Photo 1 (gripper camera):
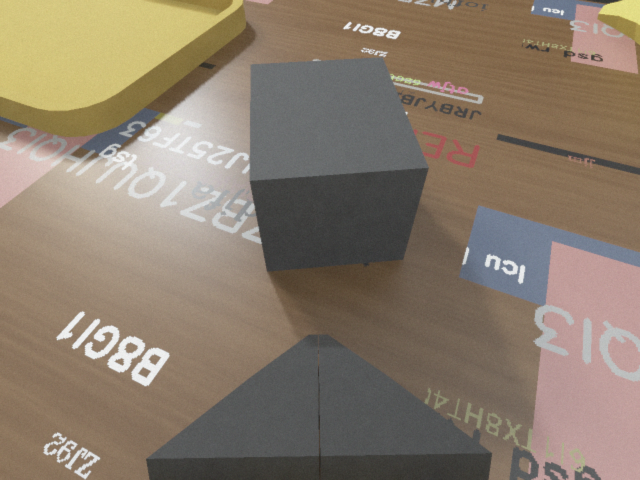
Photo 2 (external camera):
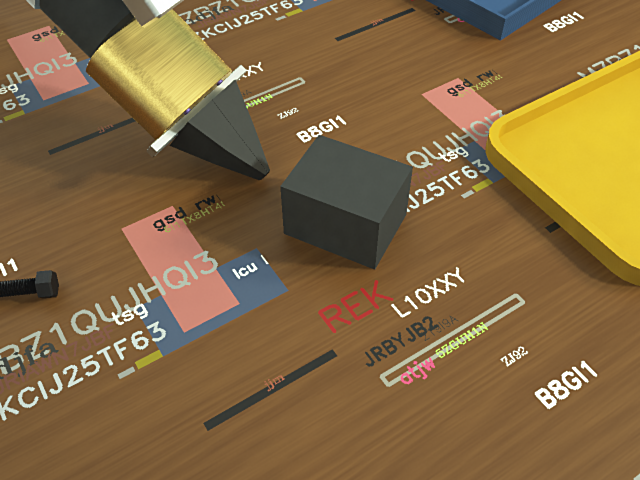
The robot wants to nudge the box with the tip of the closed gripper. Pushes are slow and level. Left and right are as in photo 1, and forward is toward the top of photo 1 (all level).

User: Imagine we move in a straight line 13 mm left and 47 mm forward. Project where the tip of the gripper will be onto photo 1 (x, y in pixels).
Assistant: (283, 230)

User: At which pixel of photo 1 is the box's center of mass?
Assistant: (326, 161)

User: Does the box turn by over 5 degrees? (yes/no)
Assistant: yes
